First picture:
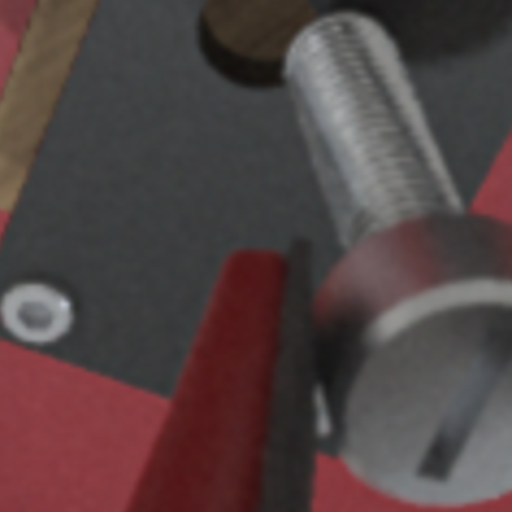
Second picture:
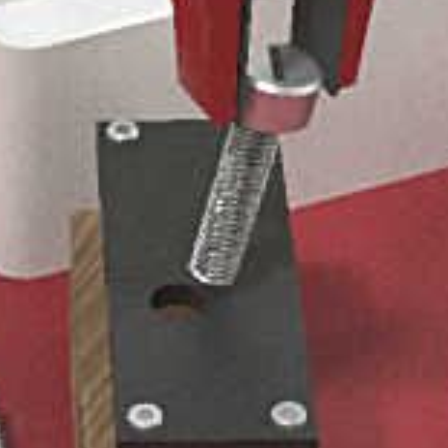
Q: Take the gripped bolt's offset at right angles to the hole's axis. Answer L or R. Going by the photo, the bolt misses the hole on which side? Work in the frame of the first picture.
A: R
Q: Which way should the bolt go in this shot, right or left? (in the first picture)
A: It should go left.
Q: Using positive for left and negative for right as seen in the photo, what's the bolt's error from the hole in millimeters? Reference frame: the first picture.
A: -7 mm
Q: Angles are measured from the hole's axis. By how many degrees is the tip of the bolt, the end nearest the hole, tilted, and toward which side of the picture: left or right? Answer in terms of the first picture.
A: 13° to the left
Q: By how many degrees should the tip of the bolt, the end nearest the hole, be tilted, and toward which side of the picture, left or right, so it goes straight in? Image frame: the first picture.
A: 13° to the right
